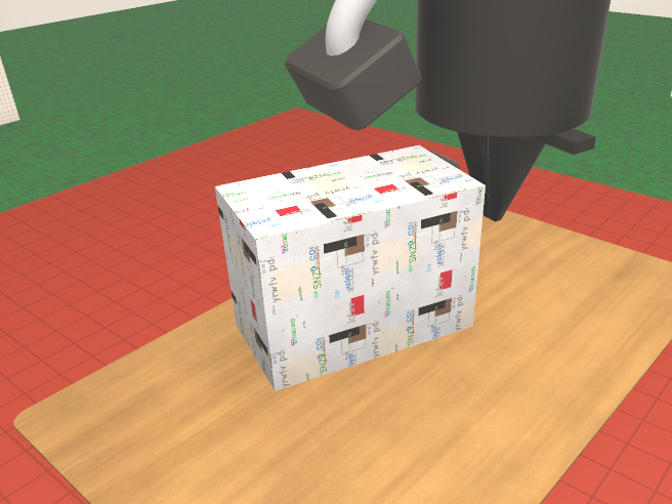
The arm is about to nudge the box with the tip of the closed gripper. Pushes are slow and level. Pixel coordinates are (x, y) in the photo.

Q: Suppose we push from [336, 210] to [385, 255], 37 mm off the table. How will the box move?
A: It slides, and turns clockwise by about 35° (seen from above).
